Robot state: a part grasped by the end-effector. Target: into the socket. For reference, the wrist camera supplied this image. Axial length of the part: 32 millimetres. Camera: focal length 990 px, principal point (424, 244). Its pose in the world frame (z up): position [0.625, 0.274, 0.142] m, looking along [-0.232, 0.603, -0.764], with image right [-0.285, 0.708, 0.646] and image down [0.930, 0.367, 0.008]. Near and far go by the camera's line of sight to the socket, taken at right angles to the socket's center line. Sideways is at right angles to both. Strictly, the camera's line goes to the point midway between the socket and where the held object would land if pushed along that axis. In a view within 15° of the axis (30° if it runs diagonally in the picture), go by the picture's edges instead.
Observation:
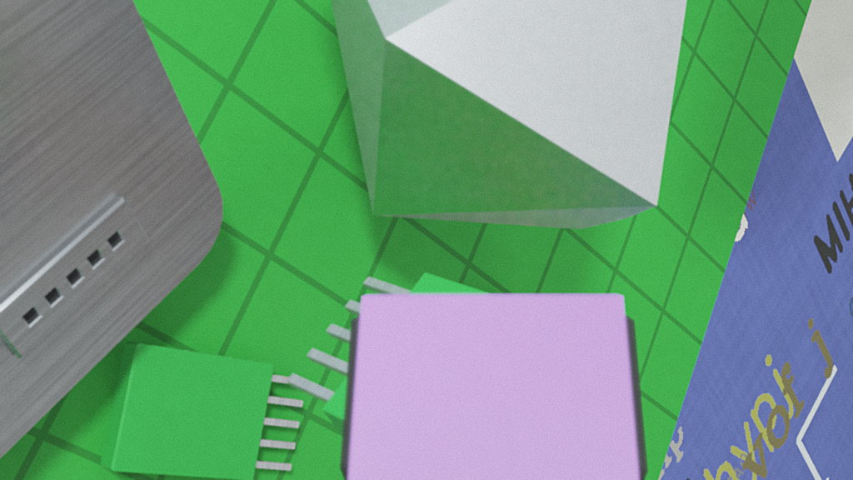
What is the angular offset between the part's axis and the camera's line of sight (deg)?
48 deg
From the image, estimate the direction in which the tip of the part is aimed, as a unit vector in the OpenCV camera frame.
[-0.75, -0.22, 0.62]
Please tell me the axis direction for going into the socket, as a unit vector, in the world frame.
[-0.19, -0.38, -0.91]
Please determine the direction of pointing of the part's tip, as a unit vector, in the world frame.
[-0.14, -0.24, -0.96]
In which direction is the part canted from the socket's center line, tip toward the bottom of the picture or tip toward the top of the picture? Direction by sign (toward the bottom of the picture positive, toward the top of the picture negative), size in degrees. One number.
3
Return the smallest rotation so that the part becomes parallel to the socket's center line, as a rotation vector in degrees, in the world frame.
[-8, 3, 0]
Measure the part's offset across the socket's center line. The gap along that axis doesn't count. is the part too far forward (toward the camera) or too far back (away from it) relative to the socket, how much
too far back, 2.6 mm
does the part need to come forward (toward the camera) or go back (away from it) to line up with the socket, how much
forward, 2.6 mm
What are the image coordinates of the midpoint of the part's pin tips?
(330, 330)
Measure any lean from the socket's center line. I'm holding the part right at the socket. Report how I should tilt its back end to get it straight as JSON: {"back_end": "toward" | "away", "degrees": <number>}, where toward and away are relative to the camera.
{"back_end": "away", "degrees": 8}
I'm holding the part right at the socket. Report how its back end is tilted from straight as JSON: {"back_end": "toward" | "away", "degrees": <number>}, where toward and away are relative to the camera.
{"back_end": "toward", "degrees": 8}
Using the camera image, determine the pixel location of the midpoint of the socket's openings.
(75, 277)
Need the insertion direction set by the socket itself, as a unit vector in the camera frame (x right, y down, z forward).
[-0.80, -0.32, 0.51]
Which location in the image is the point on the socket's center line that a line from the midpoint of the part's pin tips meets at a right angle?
(282, 391)
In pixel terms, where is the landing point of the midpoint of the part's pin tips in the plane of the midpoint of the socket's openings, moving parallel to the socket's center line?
(122, 227)
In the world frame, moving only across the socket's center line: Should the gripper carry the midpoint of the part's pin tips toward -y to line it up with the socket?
Yes
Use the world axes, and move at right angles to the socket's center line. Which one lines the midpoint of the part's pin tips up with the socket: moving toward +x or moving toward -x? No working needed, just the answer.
+x
